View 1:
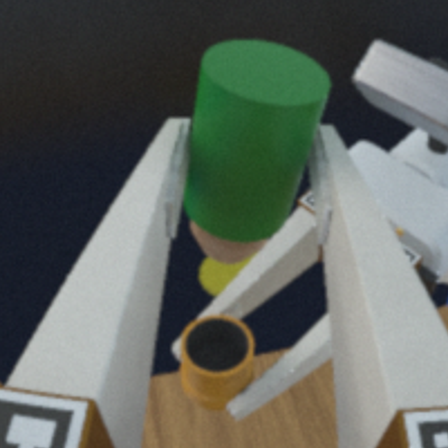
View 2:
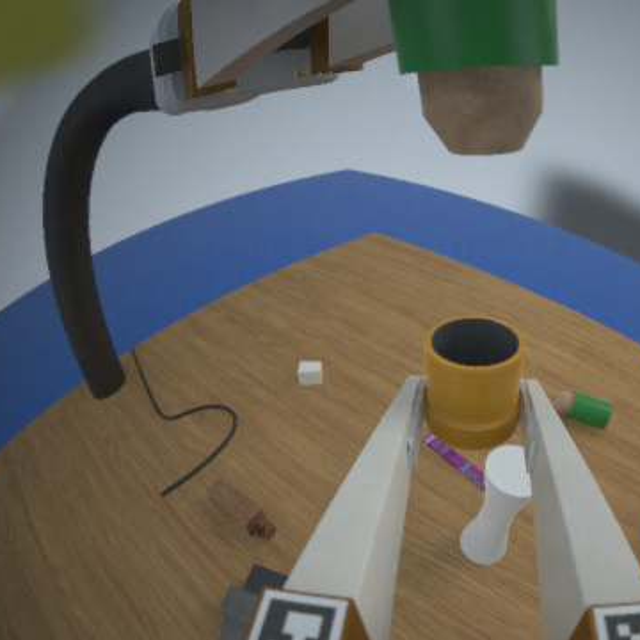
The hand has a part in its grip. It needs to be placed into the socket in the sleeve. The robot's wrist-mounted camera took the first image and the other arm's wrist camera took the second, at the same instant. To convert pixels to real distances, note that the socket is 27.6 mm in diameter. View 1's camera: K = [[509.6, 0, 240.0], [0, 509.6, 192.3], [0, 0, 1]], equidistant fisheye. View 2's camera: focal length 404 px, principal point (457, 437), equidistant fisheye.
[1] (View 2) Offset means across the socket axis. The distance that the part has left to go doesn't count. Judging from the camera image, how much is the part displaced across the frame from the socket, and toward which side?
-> 1.0 mm toward the right

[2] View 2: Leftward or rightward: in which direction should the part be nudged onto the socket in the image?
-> Leftward

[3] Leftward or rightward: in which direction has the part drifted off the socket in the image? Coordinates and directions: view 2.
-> Rightward

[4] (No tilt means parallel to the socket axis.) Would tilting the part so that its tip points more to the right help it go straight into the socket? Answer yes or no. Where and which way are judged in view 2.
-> no

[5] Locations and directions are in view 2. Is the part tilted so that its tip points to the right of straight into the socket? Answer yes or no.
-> yes

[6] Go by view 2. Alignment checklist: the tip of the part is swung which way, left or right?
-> right

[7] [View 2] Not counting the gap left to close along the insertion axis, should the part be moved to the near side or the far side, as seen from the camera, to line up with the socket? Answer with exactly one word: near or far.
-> far

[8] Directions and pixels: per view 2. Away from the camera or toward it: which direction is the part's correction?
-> Away from the camera.

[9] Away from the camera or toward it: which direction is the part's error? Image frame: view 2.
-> Toward the camera.

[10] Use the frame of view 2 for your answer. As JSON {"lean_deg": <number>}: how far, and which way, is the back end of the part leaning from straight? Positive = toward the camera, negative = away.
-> {"lean_deg": 6}

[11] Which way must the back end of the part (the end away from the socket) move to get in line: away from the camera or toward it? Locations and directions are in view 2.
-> Away from the camera
